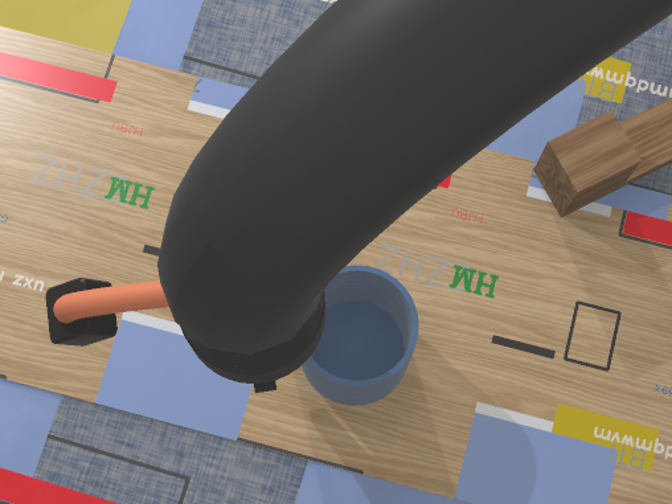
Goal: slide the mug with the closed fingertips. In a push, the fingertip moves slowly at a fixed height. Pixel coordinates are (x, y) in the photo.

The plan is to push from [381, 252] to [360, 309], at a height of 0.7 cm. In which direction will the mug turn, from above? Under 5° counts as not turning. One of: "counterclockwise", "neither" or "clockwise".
neither
